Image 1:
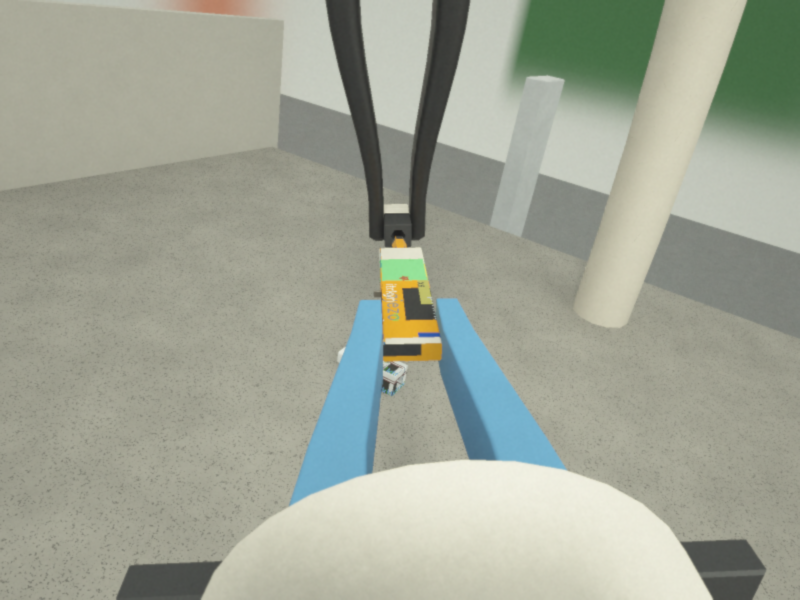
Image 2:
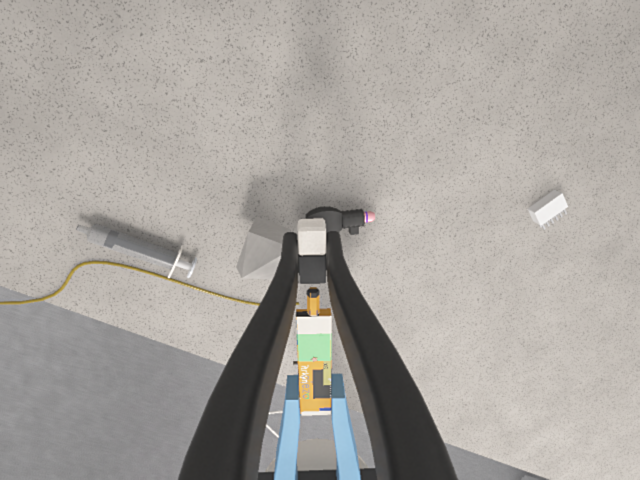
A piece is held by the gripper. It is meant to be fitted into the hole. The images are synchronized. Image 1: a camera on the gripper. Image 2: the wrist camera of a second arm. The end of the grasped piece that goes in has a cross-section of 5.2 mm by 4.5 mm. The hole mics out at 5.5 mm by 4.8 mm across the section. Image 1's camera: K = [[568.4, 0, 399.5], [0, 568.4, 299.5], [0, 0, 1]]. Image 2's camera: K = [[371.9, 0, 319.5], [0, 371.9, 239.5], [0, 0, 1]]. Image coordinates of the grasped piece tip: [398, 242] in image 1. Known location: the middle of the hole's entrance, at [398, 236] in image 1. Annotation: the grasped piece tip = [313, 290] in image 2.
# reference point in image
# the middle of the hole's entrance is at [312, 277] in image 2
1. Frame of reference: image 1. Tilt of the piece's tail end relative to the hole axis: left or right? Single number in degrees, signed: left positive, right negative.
0
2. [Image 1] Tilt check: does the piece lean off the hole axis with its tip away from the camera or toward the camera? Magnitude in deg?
0°
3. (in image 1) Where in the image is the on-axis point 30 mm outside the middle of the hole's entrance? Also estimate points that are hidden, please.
[402, 270]
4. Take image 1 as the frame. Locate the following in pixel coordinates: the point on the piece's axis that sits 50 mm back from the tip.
[407, 309]
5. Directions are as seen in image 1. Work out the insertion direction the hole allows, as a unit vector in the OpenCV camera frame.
[-0.05, -0.48, 0.88]
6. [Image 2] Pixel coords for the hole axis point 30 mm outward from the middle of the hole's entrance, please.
[314, 335]
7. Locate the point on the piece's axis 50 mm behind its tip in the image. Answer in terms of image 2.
[314, 378]
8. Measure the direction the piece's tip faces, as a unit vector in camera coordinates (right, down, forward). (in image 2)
[-0.01, -0.89, -0.46]
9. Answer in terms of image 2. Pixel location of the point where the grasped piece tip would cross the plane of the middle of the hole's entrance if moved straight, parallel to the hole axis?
[312, 277]
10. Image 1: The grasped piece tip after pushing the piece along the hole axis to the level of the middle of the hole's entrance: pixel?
[398, 236]
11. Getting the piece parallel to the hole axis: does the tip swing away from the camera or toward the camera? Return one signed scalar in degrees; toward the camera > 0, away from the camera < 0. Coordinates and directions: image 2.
0
